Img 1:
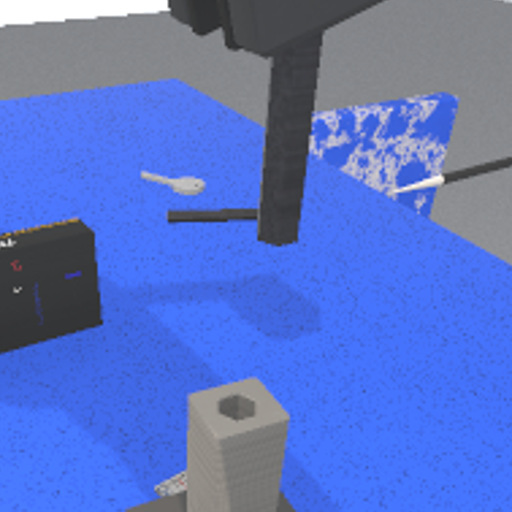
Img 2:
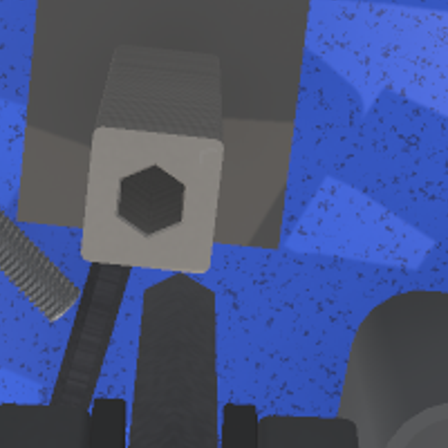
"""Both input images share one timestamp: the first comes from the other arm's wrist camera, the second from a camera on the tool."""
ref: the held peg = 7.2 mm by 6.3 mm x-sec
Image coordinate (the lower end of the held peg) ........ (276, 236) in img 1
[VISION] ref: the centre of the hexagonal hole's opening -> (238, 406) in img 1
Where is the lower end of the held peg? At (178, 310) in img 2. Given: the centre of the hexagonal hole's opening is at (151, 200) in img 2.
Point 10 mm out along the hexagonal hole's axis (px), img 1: (241, 364)
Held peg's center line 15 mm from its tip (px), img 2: (175, 388)
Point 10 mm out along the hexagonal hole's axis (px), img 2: (148, 232)
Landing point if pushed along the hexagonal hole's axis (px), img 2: (184, 179)
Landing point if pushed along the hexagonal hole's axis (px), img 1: (259, 412)
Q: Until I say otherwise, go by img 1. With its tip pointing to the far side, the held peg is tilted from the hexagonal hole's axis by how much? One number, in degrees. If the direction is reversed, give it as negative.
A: 0
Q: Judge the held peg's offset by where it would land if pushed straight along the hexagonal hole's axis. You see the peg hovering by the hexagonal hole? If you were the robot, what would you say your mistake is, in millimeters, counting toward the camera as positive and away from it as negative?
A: +1.4 mm
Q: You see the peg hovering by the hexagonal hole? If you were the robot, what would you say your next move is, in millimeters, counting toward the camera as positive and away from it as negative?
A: -1.4 mm
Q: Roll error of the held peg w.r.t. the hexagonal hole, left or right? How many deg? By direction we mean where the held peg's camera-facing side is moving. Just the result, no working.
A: 4° right
